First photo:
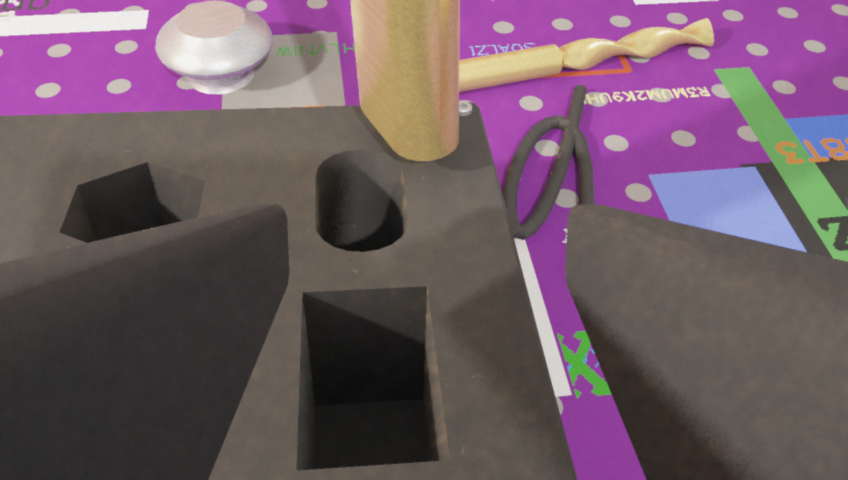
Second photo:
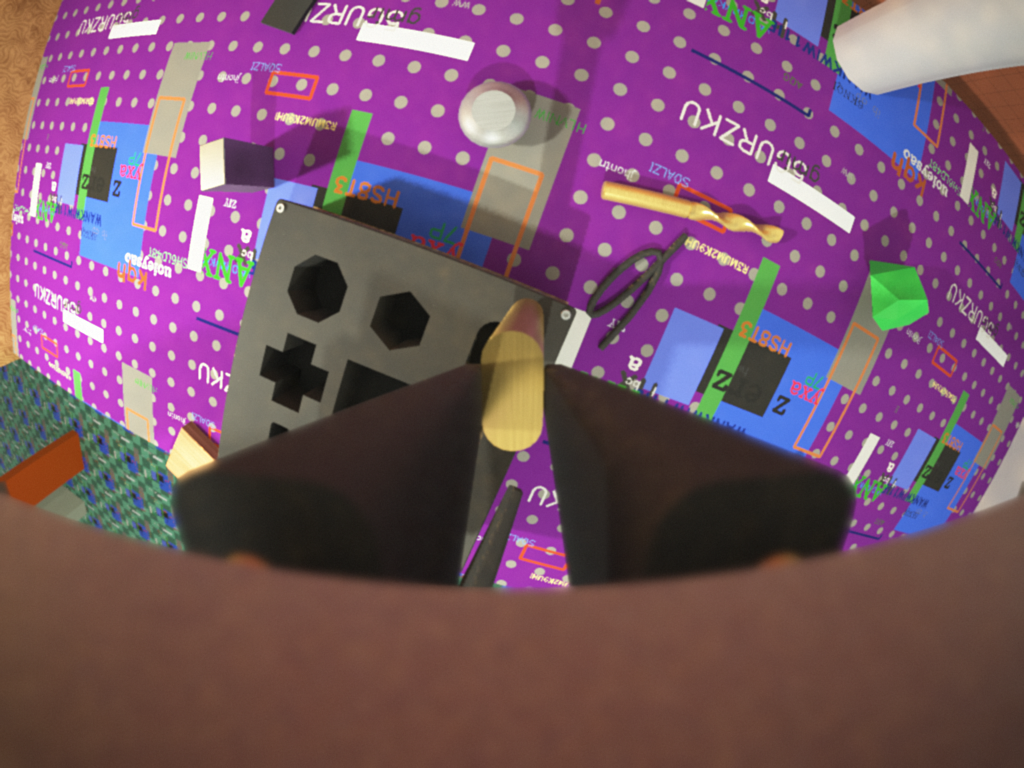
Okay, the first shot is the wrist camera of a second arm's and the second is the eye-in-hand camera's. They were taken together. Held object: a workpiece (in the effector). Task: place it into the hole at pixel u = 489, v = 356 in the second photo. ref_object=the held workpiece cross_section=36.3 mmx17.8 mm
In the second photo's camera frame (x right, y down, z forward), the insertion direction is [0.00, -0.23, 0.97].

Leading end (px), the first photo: [408, 120]
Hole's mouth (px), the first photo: [360, 196]
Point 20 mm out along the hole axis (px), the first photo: [358, 129]
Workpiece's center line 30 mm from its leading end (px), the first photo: [403, 18]
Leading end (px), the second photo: [526, 331]
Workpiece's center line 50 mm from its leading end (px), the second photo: [522, 349]
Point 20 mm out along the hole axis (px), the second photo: [487, 363]
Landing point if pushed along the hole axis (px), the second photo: [526, 330]
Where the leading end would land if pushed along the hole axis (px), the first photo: [408, 145]

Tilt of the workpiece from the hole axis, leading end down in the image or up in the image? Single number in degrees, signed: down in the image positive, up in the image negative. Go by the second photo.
-1

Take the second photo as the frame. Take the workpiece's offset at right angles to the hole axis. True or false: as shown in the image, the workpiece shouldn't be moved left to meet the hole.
False

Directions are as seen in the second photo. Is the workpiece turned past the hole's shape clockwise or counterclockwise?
counterclockwise

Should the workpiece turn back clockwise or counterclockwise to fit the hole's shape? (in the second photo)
clockwise

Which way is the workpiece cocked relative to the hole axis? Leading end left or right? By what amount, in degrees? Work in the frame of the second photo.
Right, 4°

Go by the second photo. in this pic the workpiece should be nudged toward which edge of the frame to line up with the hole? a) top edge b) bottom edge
b

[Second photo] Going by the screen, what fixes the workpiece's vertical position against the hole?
Bring it lower

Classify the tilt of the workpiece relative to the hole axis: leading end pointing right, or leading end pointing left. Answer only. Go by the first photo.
Right

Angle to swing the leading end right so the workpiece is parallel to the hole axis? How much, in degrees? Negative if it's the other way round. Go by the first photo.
-3
